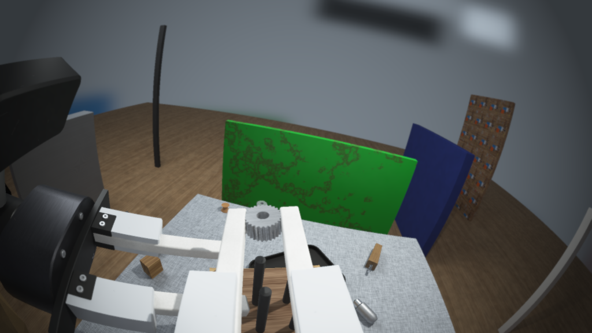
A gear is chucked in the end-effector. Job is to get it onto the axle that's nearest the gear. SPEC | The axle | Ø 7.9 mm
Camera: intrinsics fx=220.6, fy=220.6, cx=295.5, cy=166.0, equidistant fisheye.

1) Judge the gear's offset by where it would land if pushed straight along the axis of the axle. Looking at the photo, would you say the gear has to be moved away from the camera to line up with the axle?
No
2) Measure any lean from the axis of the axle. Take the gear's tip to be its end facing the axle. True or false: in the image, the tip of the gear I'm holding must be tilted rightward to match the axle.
False
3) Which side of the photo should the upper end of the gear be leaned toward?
The right.
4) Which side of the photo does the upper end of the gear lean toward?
The left.
